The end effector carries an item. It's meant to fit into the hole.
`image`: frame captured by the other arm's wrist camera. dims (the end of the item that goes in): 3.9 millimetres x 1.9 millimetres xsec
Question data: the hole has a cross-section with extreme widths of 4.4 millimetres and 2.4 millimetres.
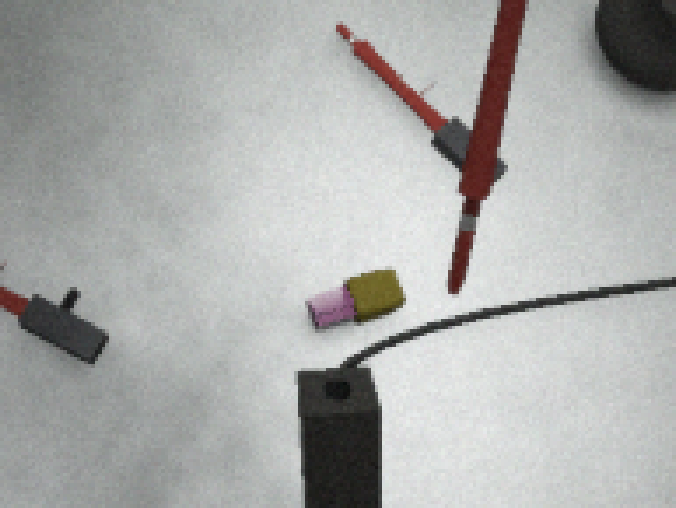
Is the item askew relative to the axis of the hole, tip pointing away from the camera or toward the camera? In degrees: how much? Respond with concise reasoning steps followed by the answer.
If it were straight, the item would be seen about 68° from end-on
It's seen about 75° from end-on
Its rear end leans 75 - 68 = 7° away from the camera, so its tip points toward the camera
So: 7 degrees toward

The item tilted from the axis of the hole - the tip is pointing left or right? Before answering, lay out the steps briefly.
Tip at (454, 292)
20 mm back along its center line: (492, 108)
If it were straight, that would be at (460, 109)
The difference has a component of 33.1 px right
At about 9.69 px/mm, that's 33.1 / 9.69 = 3.4 mm
Its rear end leans asin(3.4 / 20) = 10° that way, so its tip points left
So: left

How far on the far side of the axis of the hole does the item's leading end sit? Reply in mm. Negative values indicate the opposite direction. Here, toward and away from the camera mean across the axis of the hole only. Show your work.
Tip at (454, 292), hole at (337, 389)
Gap along the axis ≈ 1.0 mm
Pushed straight in, it lands at (453, 300)
Its miss has a component of 88.4 px away from the camera
Scale that way ≈ 4.0 px/mm
Offset = 88.4 / 4.0 = 22.1 mm
So: 22.1
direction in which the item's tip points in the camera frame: [-0.15, 0.89, 0.43]
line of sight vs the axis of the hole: 63 degrees
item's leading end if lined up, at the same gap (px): (337, 380)
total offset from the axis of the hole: 25.2 mm
